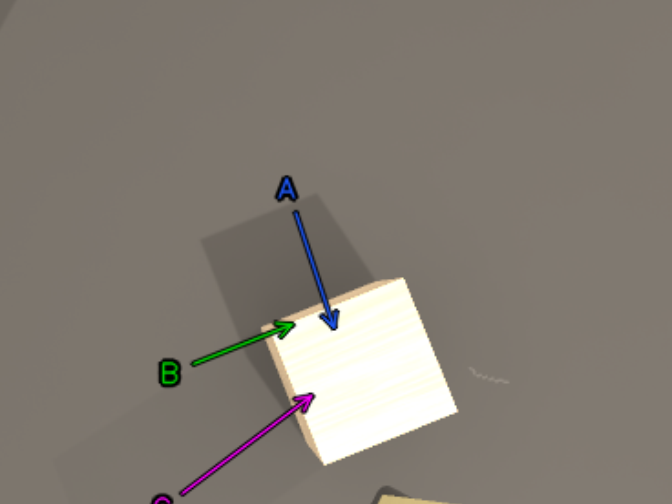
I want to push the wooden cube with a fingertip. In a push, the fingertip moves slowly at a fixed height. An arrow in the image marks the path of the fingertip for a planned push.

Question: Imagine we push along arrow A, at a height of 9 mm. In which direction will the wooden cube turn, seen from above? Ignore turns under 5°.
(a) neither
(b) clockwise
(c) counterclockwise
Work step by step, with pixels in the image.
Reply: The push goes from [295, 212] to [333, 327].
In the image, it goes mostly down.
The center of mass is at [352, 366]. Projected to the push's height, it's at [347, 364].
The push's line passes through the center of mass.
Pushing down, through the center of mass, slides it with almost no turn.
Answer: a
